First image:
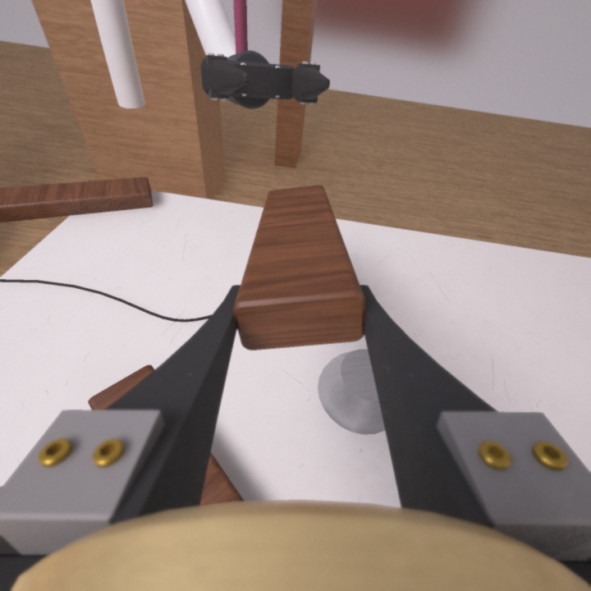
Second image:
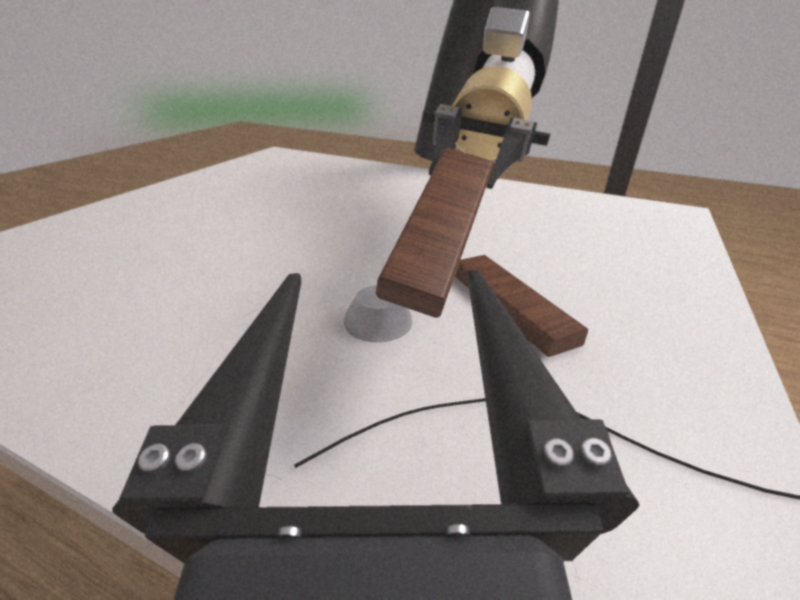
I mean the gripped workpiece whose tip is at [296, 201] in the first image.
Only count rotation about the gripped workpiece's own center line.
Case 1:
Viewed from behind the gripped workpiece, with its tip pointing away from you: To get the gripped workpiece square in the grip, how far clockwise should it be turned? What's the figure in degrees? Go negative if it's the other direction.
6
